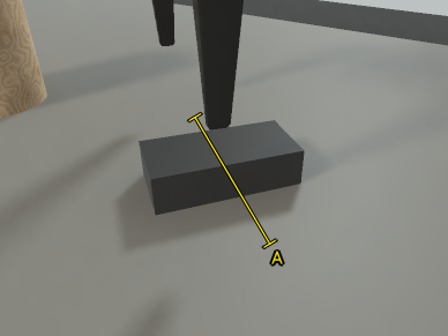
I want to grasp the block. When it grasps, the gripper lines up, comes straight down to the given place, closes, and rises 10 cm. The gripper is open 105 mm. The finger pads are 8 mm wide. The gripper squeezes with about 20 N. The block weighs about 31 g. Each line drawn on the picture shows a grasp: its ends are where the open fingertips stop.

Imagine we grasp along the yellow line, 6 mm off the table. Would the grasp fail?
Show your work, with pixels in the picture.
Open fingertips: [195, 117] and [269, 243]
Way in: clear.
The fingers overlap it by 11 mm from their tips.
Width at the pads: 30 mm
Once gripped, the pads press on it head-on.
Weight: about 31 g
Center of mass: [221, 162], 2 mm horizontally from the middle of where it's gripped
The pads can hold that.
Answer: No.
